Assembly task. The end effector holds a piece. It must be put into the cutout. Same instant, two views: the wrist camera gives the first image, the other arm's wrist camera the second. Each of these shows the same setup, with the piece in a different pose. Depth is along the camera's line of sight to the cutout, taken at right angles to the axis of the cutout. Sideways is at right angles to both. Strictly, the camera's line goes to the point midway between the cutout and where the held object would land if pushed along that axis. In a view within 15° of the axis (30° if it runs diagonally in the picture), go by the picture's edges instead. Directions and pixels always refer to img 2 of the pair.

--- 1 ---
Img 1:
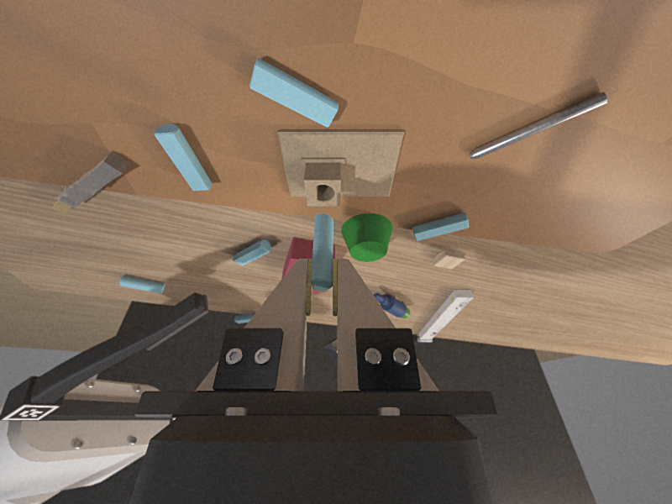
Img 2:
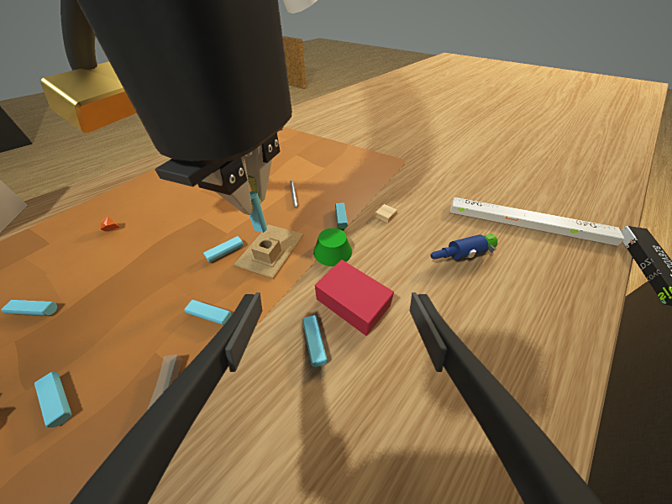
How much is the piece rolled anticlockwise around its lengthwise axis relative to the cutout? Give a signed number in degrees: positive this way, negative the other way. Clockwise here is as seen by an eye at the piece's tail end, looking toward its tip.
0
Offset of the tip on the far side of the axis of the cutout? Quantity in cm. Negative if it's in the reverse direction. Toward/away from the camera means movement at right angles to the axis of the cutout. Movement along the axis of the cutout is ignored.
0.00
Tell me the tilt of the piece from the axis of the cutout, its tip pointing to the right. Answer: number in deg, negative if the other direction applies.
0
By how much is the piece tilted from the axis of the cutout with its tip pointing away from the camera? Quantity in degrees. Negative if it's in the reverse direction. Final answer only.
0
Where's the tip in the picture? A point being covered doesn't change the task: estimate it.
(260, 229)

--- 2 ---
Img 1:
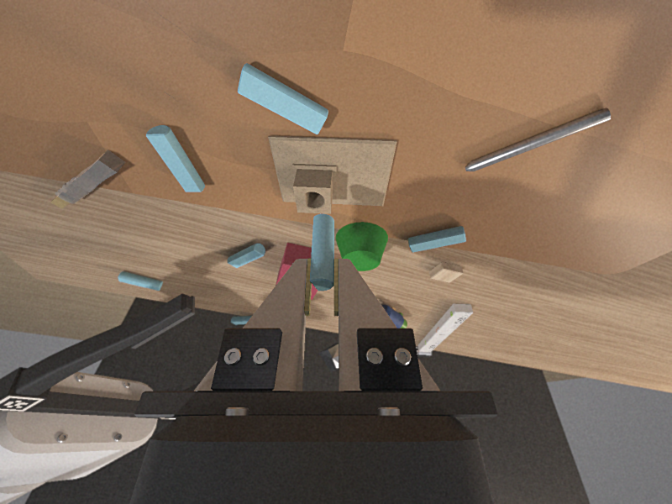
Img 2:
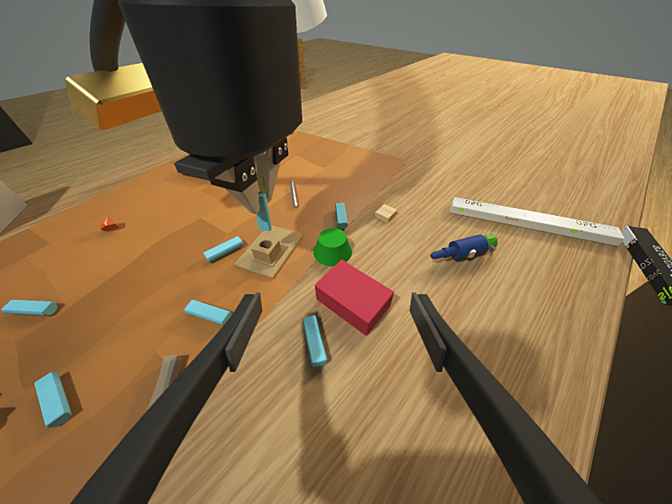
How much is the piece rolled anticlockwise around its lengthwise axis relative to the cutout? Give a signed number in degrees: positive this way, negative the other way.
+17
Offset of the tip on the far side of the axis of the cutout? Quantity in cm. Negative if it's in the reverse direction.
+0.45
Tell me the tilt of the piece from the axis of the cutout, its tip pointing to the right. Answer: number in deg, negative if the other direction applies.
-3
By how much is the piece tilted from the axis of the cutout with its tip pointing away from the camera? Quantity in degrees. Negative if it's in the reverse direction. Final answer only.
-2
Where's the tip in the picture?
(265, 229)

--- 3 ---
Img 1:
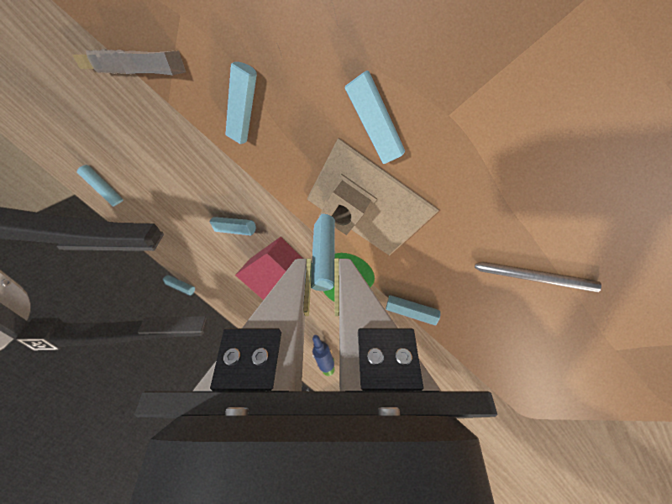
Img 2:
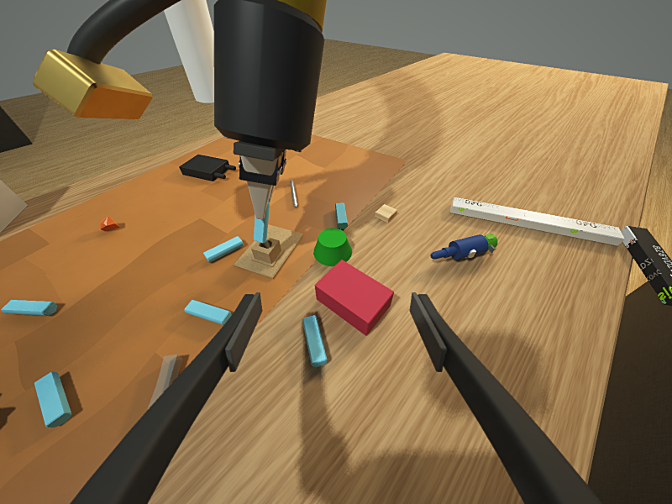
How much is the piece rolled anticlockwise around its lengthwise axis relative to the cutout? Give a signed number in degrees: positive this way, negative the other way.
-1
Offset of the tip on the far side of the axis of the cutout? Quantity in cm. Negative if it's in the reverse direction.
-0.39
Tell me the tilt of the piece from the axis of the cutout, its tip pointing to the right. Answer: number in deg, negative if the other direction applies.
-19
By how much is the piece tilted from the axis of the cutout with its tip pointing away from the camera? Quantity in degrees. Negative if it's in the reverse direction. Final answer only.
-16
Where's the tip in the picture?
(260, 240)

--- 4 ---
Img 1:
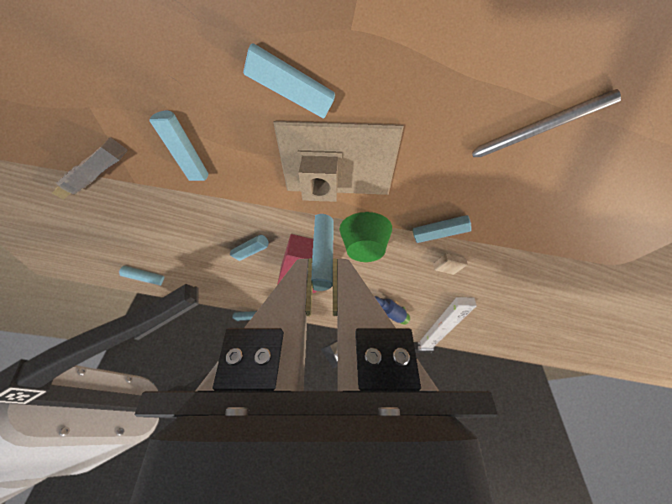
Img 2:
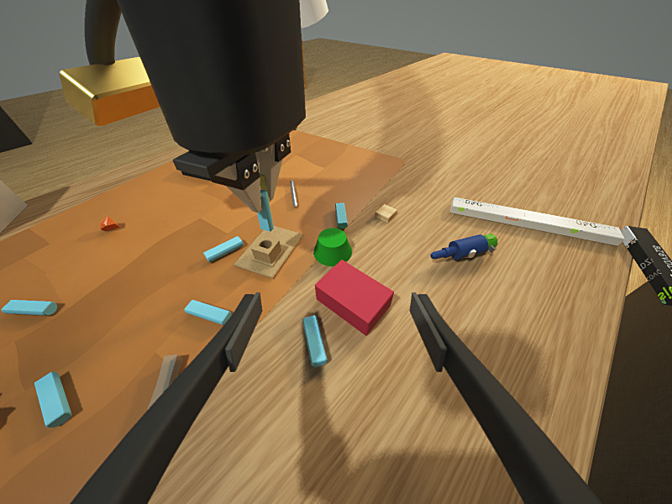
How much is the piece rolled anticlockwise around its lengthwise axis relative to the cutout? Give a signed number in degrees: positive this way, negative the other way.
0
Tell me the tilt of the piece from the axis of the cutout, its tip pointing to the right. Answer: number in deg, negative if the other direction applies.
-3
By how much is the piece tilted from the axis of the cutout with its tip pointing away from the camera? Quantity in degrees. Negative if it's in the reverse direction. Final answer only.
-2
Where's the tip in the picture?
(267, 228)
